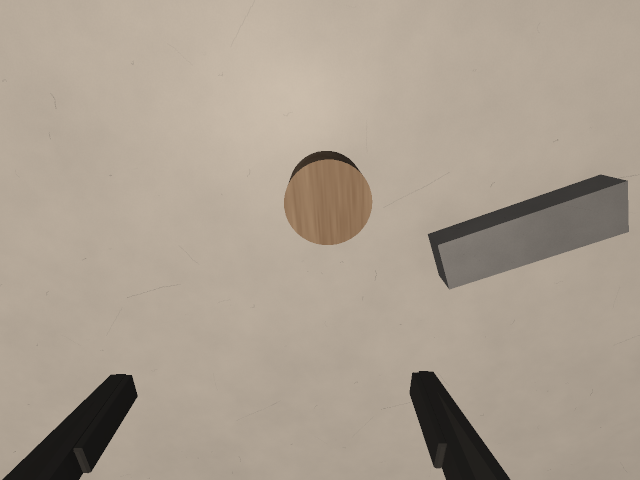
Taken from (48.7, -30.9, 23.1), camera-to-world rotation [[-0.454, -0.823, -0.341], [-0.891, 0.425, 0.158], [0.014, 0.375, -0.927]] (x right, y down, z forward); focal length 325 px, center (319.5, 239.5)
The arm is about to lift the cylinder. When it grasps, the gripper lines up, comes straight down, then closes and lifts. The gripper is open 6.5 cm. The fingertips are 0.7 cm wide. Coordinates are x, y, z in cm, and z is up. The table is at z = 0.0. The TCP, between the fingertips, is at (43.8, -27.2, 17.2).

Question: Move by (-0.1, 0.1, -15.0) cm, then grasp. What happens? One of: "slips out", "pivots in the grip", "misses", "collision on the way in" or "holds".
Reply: collision on the way in

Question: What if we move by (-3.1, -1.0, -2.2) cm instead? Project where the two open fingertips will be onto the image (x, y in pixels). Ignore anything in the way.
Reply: (257, 384) and (455, 382)
